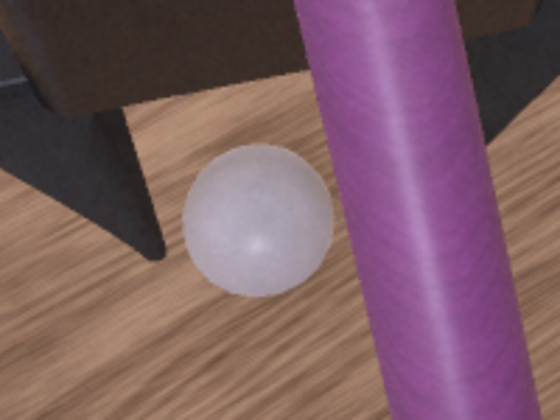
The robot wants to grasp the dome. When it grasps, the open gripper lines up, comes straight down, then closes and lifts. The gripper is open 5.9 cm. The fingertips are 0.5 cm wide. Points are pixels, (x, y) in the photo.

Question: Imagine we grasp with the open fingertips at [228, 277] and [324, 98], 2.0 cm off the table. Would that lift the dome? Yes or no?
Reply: No
